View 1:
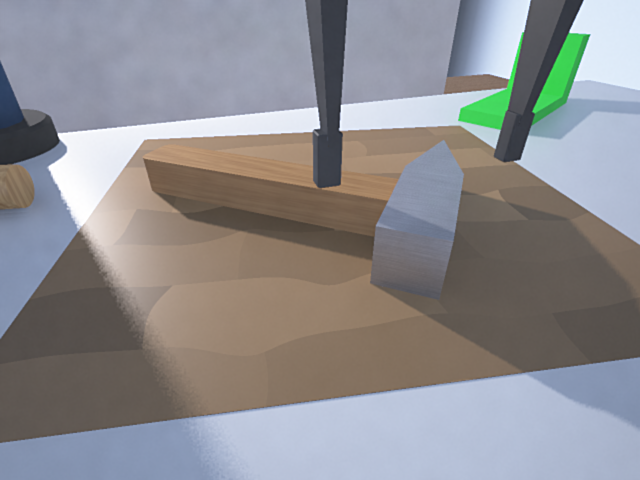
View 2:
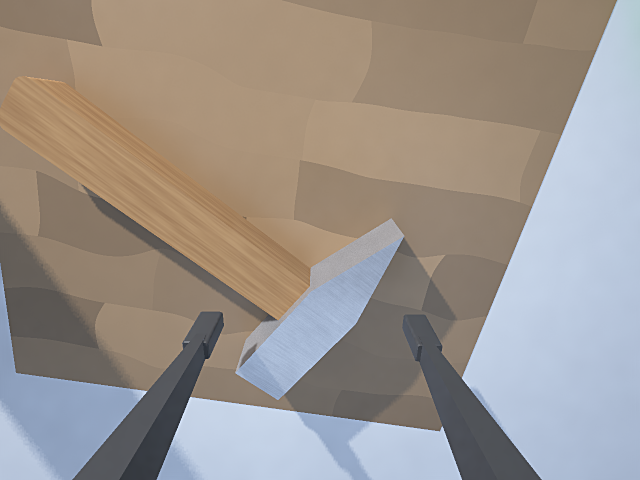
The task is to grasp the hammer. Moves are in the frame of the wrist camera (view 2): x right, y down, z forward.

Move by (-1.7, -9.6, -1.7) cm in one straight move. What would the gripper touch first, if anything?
The hammer
